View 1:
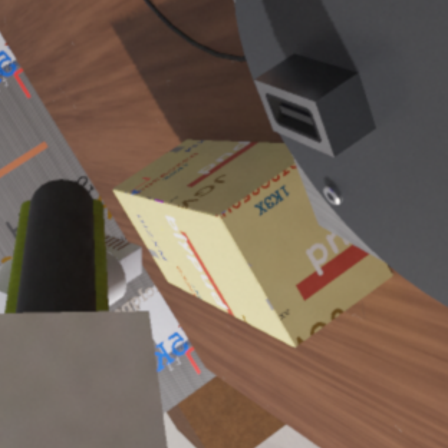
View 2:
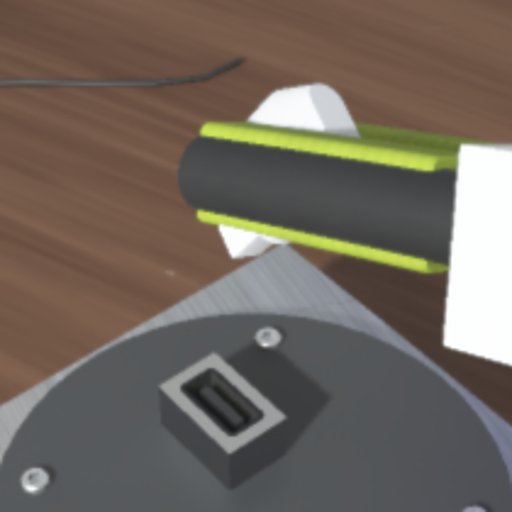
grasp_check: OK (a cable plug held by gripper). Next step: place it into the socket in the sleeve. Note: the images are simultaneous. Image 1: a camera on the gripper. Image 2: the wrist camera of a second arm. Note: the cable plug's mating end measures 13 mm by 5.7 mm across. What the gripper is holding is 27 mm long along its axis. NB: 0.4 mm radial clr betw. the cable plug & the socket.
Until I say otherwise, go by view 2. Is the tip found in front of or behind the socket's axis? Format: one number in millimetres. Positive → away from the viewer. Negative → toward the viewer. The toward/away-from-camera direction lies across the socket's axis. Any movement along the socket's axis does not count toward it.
-3
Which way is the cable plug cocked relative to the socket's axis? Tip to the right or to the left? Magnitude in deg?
33 degrees left
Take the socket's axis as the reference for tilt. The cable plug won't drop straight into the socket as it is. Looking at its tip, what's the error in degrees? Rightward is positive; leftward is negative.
-33°
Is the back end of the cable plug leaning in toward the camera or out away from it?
toward
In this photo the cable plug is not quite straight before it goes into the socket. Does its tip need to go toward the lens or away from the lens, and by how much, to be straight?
Toward the lens, 11°
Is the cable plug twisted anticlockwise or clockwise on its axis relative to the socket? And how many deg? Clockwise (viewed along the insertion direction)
9 degrees clockwise
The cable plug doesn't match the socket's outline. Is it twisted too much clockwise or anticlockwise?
clockwise
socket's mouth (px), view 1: (292, 117)
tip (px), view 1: (114, 249)
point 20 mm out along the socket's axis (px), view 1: (212, 171)
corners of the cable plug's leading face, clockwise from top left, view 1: (87, 226), (142, 246), (142, 273), (87, 252)
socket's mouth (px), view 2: (221, 401)
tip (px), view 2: (229, 220)
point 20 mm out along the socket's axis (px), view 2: (219, 323)
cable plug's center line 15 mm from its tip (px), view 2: (285, 166)
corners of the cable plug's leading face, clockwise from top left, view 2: (199, 185), (227, 184), (259, 255), (232, 258)
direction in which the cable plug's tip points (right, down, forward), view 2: [-0.51, 0.44, 0.74]
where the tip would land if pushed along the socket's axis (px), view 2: (233, 413)
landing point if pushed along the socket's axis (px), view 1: (303, 121)
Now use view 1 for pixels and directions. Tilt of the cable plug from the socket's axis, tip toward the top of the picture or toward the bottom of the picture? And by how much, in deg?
2 degrees down
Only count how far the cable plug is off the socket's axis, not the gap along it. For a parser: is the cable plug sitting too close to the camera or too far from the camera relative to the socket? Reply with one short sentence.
It is too close to the camera.
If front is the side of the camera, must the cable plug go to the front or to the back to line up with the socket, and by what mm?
To the back, 3 mm.
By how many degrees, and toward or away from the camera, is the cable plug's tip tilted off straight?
35 degrees, away from the camera.
